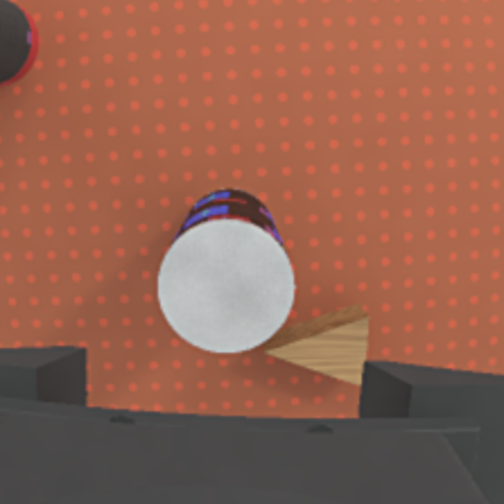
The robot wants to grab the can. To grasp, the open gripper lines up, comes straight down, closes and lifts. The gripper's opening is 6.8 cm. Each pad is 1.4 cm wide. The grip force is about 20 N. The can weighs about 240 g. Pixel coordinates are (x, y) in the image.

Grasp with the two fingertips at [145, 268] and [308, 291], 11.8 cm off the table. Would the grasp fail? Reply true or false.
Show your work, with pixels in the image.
Way in: clear.
The fingers overlap it by 1.6 cm from their tips.
Width at the pads: 5.2 cm
Once gripped, the pads press on it head-on.
Weight: about 240 g
Center of mass: [228, 255], 0.0 cm horizontally from the middle of where it's gripped
The pads can hold that.
Answer: false
